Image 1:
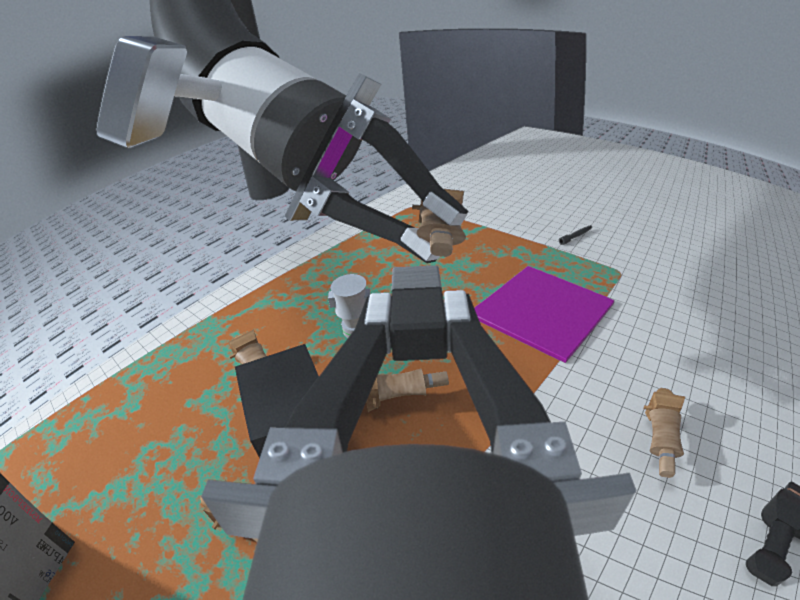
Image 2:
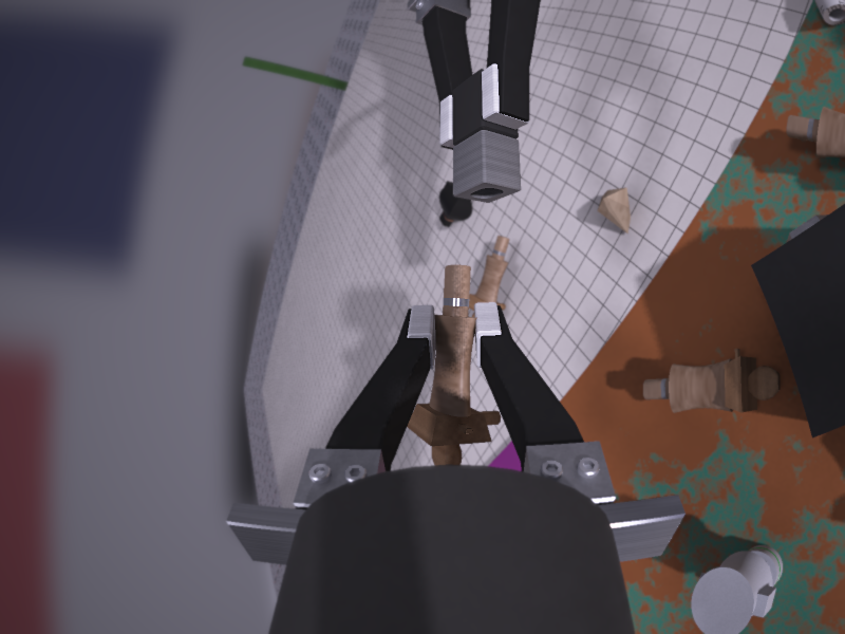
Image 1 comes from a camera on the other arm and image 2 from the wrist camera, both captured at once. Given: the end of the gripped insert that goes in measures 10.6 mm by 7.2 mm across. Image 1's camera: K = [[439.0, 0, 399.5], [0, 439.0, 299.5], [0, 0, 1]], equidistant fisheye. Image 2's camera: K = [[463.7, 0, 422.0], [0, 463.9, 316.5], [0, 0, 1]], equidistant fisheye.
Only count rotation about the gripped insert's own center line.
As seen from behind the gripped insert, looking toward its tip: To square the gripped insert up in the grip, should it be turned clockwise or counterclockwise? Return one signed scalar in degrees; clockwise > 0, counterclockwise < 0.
-26
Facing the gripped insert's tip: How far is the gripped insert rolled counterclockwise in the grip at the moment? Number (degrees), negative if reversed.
26
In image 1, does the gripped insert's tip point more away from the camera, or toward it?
toward
